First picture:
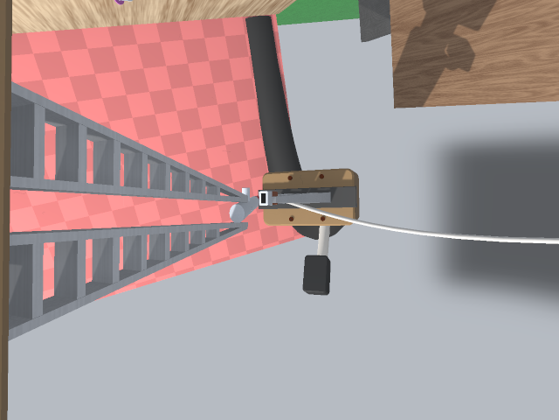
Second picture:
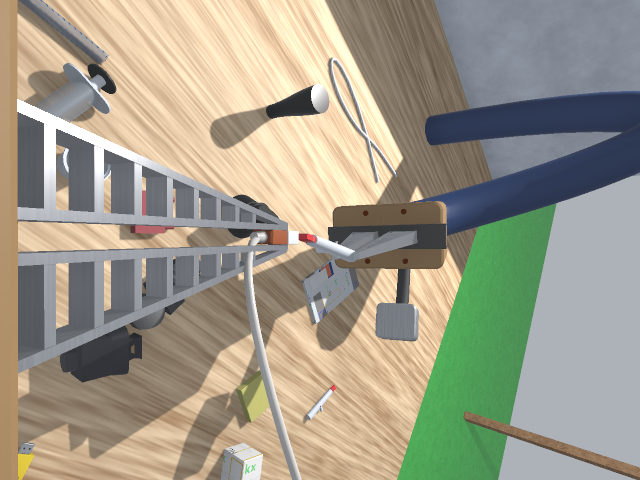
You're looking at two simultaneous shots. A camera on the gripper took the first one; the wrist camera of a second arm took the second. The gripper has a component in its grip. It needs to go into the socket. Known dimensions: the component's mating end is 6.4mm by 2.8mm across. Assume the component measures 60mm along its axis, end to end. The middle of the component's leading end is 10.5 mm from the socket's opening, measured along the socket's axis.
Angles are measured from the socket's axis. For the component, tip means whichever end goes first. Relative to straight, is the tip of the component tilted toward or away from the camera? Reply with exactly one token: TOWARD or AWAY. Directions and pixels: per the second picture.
AWAY

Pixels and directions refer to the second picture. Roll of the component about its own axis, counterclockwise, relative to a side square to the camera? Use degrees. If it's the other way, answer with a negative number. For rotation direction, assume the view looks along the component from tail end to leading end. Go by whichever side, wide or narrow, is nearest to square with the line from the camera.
-20.1

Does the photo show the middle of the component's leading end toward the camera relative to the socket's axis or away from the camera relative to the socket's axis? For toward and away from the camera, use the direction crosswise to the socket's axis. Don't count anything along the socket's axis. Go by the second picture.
Toward

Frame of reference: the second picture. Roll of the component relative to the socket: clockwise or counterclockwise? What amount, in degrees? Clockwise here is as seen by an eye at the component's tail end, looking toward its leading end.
Clockwise, 1.1°

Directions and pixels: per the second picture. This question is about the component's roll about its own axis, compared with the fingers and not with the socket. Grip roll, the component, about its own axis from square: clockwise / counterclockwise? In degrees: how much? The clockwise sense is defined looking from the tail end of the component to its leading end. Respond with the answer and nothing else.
Counterclockwise, 1.3°

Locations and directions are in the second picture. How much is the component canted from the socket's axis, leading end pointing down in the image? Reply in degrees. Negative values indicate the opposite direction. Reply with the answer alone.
-10.9
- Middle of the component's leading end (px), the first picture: x=256, y=200
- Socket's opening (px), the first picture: x=263, y=198
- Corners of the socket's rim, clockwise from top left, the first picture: x=260, y=193, x=265, y=193, x=266, y=203, x=261, y=203
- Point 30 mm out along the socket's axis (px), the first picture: x=246, y=198
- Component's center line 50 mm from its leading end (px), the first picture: x=241, y=210
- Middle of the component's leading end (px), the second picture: x=301, y=236
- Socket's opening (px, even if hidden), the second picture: x=289, y=237
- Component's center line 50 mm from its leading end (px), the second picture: x=344, y=253
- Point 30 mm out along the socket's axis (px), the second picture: x=315, y=238
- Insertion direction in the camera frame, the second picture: [-0.40, -0.01, -0.92]
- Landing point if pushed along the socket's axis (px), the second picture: x=291, y=235
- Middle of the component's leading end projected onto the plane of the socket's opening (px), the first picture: x=262, y=200

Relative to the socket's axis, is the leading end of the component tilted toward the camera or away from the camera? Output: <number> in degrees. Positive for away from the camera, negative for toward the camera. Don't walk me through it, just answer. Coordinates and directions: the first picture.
11.1

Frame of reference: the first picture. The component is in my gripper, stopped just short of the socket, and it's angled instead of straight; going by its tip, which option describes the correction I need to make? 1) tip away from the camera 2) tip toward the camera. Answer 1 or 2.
2
